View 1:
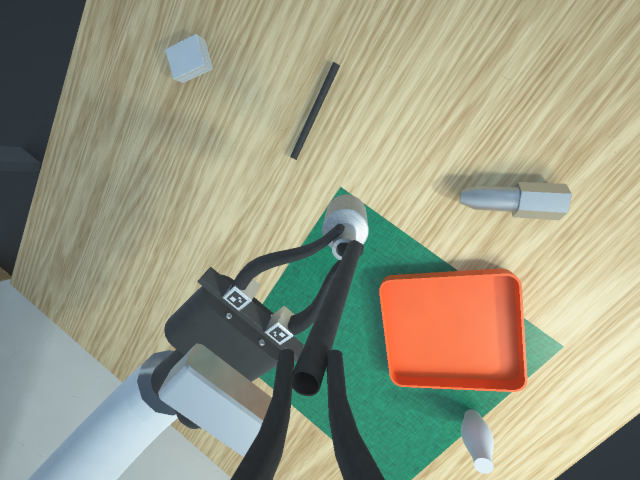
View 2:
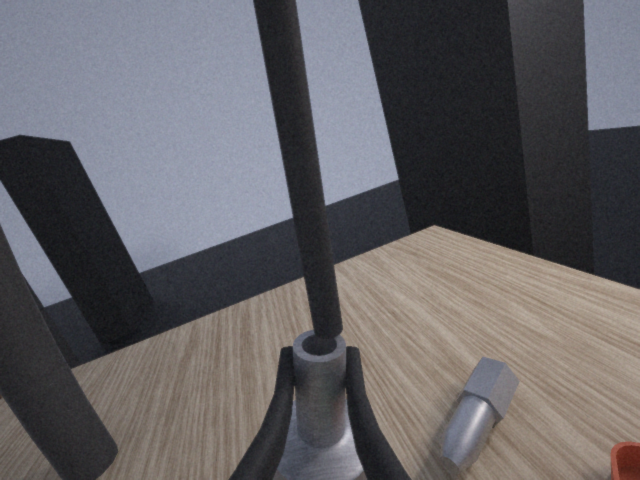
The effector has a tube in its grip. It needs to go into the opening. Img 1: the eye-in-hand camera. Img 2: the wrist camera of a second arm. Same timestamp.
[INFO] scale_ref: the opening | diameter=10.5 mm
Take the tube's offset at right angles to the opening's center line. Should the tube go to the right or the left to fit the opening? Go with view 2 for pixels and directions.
It should go to the left.

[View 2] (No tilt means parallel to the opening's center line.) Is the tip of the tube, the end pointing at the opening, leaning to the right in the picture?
Yes

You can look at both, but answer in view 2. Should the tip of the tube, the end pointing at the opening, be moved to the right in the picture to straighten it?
No

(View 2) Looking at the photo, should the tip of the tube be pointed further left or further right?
It should be pointed further left.

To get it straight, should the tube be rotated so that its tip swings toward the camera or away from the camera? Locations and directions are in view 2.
Toward the camera

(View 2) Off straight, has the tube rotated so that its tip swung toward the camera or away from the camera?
Away from the camera

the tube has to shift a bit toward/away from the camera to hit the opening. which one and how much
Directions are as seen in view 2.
toward, 6 mm

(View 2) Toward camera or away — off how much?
6 mm away from the camera.

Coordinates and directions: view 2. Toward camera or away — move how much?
6 mm toward the camera.
